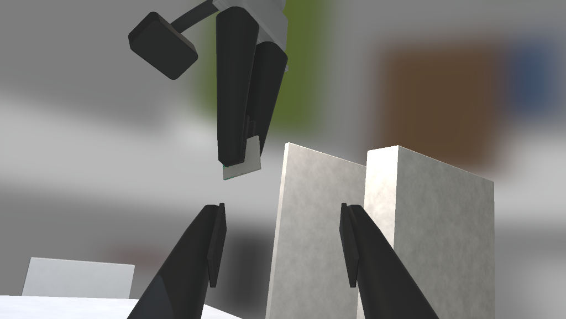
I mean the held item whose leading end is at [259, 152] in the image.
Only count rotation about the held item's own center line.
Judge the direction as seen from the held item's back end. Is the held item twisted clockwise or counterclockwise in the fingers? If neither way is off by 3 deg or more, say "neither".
Clockwise
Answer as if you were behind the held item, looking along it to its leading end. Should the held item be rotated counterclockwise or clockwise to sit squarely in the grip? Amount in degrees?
Counterclockwise, 11 deg
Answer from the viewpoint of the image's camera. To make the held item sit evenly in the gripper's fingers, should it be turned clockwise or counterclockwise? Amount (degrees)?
Clockwise, 11 deg
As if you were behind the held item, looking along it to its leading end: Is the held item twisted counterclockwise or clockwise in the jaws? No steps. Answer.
Clockwise
